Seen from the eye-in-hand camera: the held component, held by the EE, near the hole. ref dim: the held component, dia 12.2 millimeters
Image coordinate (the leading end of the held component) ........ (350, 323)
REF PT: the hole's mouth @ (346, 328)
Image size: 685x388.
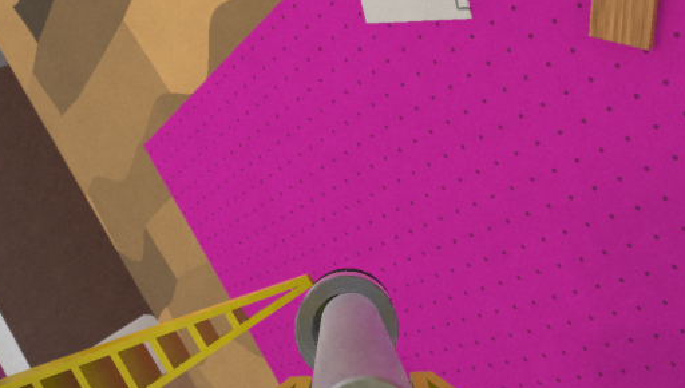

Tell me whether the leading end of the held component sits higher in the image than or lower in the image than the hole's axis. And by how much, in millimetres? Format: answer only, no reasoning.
1.4 mm higher

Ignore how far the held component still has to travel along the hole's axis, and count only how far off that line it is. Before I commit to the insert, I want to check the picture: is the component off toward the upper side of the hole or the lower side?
It's off toward the upper side in the picture.

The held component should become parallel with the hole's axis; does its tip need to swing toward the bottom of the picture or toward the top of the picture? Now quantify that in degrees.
0 deg

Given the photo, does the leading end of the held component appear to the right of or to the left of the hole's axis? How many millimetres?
0.8 mm right

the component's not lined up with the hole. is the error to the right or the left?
to the right

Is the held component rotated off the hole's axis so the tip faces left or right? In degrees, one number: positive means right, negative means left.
-1

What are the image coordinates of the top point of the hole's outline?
(346, 293)

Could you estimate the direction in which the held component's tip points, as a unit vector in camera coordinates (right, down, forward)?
[-0.03, 0.16, 0.99]

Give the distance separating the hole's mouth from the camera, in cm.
17.0 cm

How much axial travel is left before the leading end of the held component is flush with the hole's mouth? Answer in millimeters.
Can't tell exactly from nearly end-on: about 0 to 16 mm. A look from the side would settle it.

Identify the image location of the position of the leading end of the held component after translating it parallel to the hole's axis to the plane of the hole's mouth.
(350, 322)

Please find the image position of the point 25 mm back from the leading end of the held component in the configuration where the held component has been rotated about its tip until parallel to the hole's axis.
(349, 342)
